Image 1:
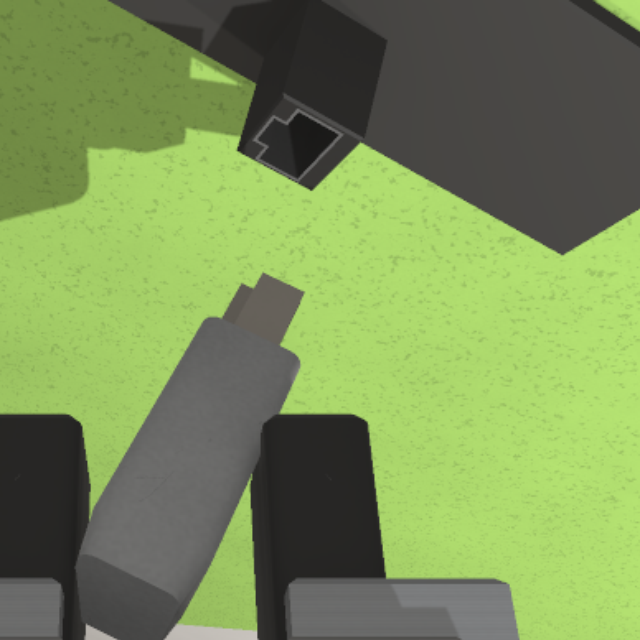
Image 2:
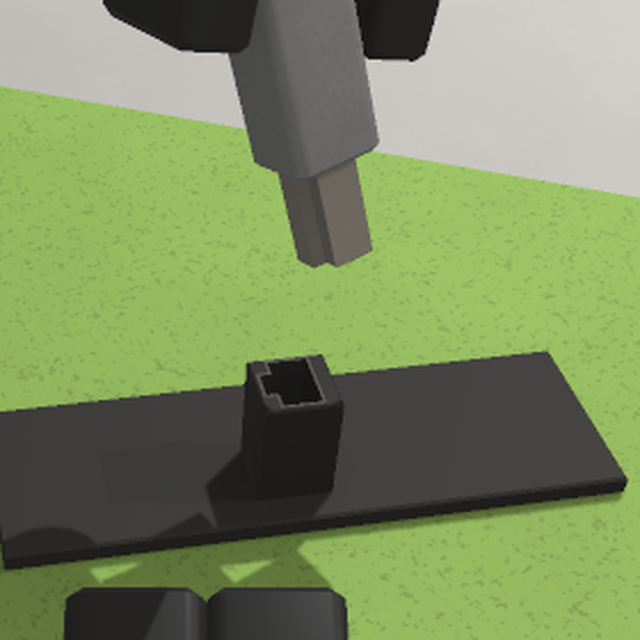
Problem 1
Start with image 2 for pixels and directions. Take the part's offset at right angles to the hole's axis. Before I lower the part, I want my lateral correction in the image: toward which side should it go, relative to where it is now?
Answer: The left.

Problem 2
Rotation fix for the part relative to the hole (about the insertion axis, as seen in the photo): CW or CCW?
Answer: CW

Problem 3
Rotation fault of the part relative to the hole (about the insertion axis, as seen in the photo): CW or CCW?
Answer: CCW

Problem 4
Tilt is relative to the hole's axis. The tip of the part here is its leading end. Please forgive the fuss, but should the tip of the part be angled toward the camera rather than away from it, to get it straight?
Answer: No

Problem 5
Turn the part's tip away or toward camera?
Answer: away

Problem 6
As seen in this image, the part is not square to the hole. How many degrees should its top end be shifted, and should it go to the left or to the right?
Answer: 18 degrees, to the right

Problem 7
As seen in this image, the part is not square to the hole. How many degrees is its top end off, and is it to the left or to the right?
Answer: 18 degrees, to the left

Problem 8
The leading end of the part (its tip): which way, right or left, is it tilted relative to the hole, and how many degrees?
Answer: Right, 18°

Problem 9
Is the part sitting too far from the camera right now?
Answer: No

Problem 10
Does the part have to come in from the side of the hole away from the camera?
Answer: No
